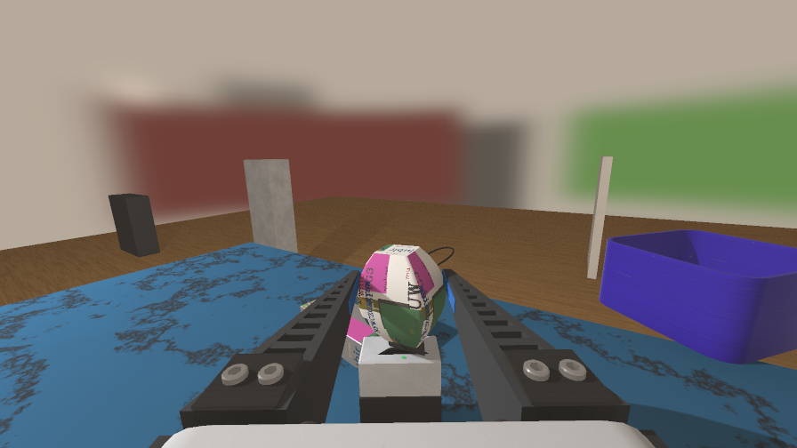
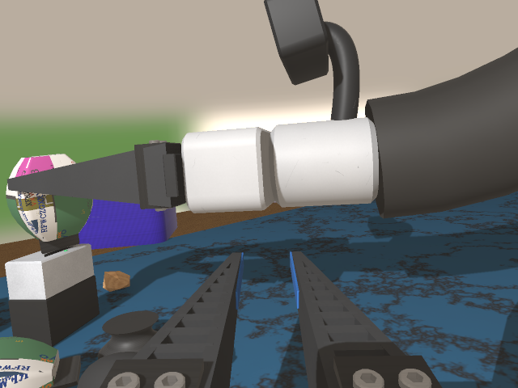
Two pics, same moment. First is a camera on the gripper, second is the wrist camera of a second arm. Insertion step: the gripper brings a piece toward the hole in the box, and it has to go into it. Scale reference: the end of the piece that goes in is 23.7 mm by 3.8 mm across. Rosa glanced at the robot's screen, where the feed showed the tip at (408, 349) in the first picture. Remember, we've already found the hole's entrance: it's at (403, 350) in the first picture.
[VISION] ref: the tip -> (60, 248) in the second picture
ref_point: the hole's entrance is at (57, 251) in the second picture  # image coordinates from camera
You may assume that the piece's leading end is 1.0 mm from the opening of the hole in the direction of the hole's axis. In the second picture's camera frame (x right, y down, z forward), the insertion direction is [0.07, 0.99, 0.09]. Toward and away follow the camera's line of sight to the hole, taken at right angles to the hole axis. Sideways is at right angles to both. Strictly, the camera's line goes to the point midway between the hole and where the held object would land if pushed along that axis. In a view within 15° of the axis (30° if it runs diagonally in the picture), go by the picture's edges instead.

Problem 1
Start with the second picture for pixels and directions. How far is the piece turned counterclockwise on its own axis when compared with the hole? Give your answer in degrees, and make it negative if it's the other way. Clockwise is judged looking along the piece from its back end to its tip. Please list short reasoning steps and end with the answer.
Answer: Across its tip, its midline runs from (42, 253) to (77, 243)
Matched to the hole, that would run from (48, 254) to (71, 243)
So it's rolled about 30° clockwise
Answer: -30
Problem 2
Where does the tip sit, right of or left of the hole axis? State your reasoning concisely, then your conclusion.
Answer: Tip at (60, 248), hole at (57, 251)
Gap along the axis ≈ 1.0 mm
Pushed straight in, it lands at (60, 250)
Its miss has a component of 2.8 px right
Scale that way ≈ 1.79 px/mm
Offset = 2.8 / 1.79 = 1.6 mm
Answer: Right
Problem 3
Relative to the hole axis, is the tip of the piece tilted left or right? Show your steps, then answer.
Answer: Tip at (60, 248)
50 mm back along its center line: (46, 171)
If it were straight, that would be at (51, 171)
The difference has a component of 4.6 px left
At about 1.83 px/mm, that's 4.6 / 1.83 = 2.5 mm
Its back end leans asin(2.5 / 50) = 3° that way, so its tip points right
Answer: Right
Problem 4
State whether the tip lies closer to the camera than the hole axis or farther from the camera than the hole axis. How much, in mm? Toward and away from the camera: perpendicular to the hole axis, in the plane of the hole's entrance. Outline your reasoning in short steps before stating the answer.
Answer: The second picture: tip at (60, 248), hole at (57, 251)
The first picture: tip at (408, 349), hole at (403, 350)
Let g be the gap along the axis, d the offset away from the second picture's camera, and s the offset to the right in the second picture
s ≈ 1.6 mm
In the second picture it looks 1.4 mm out along the axis: 0.98 g + 0.18 d = 1.4
In the first picture it looks 2.7 mm across the axis (right is positive): 0.77 d + 0.64 s = 2.7
Solving: g = 1.0 mm, d = 2.2 mm
Answer: Farther, 2.2 mm
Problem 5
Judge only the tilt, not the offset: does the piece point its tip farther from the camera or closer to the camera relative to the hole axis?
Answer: Farther
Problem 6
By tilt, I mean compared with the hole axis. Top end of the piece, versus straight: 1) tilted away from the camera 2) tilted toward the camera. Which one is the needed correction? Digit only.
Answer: 1
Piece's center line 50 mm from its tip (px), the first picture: (398, 267)
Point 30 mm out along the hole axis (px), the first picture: (402, 302)
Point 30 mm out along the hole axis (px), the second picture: (52, 204)
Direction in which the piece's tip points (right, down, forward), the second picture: [0.08, 0.98, 0.18]
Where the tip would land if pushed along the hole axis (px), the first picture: (408, 350)
